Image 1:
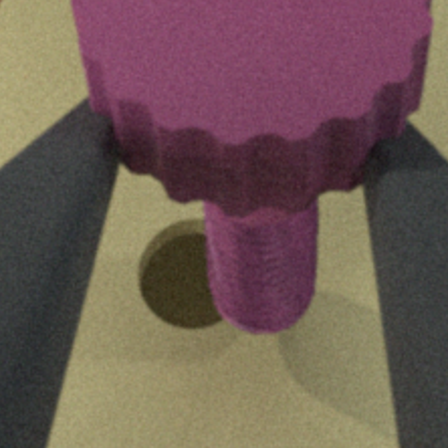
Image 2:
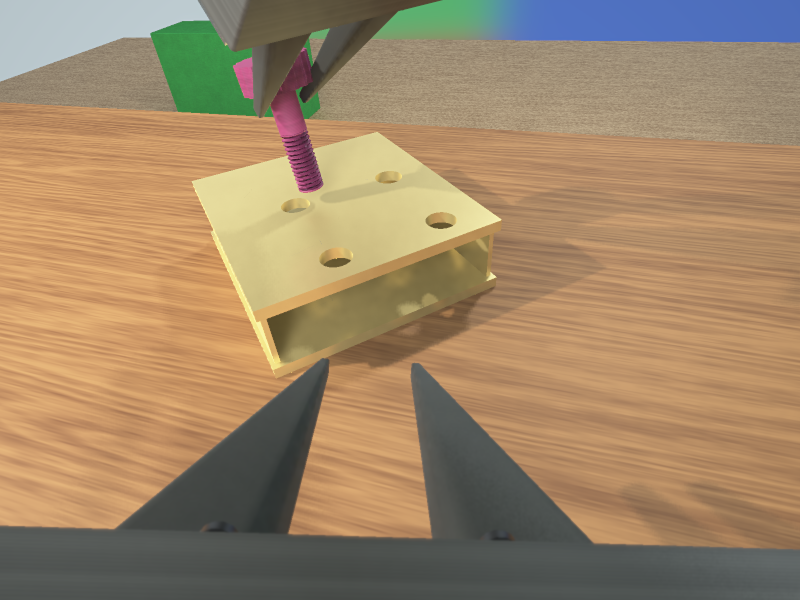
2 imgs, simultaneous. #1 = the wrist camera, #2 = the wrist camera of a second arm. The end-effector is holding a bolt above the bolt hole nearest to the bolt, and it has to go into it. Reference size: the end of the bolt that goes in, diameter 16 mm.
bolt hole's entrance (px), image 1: [194, 272]
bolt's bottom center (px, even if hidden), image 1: [263, 285]
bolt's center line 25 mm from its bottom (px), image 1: [261, 204]
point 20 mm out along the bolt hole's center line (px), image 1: [191, 228]
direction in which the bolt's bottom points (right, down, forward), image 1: [-0.02, 0.66, 0.75]
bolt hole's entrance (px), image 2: [295, 205]
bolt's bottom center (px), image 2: [311, 187]
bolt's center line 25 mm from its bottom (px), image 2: [298, 146]
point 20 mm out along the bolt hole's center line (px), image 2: [288, 174]
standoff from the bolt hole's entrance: 9.0 mm
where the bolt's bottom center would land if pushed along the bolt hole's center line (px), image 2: [314, 200]
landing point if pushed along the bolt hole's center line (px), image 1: [261, 303]
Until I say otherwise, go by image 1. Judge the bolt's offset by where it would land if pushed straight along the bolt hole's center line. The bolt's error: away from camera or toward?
Toward the camera.
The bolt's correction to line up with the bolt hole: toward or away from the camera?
Away
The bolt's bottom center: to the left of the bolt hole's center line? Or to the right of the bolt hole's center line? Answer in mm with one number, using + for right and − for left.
10.6
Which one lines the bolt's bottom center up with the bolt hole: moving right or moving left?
left
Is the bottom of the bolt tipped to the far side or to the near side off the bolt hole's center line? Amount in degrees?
8° to the near side
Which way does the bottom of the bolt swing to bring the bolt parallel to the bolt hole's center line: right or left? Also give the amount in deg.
2° left
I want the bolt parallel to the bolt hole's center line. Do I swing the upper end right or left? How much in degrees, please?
2° right
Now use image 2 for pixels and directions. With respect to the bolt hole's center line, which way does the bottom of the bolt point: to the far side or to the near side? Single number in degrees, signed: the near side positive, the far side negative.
5
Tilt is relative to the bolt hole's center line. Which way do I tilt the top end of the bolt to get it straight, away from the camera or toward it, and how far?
Toward the camera, 5 degrees
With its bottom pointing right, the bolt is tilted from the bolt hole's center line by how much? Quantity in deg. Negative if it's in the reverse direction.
6
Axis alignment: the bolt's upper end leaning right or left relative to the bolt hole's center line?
left
